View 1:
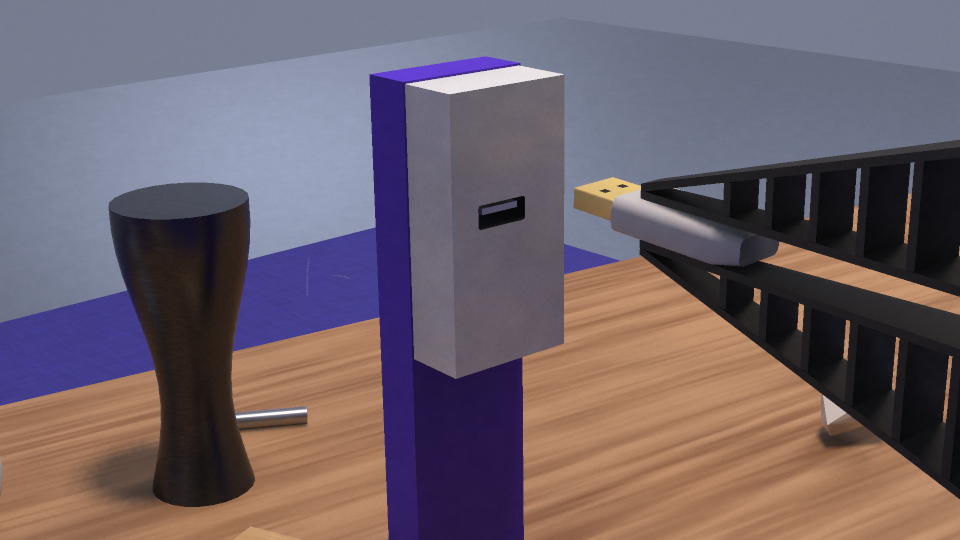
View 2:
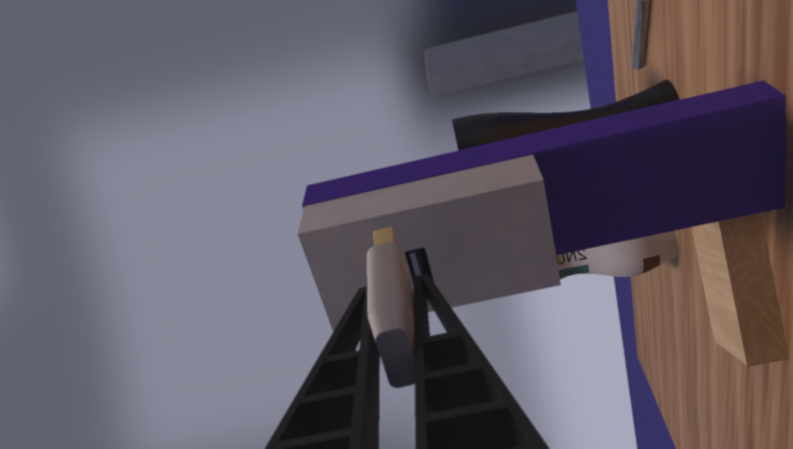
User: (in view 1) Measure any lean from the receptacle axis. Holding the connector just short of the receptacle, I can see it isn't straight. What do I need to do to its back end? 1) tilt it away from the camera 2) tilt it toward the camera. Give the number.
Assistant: 2

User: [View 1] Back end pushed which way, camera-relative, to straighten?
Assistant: Toward the camera.

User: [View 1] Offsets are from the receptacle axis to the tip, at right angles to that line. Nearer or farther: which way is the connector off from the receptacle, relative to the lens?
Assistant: Farther

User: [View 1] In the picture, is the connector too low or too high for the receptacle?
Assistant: It's too high in the picture.

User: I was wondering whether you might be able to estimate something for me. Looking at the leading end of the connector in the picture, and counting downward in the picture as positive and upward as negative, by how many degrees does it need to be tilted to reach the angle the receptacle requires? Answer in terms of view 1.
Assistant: +2°
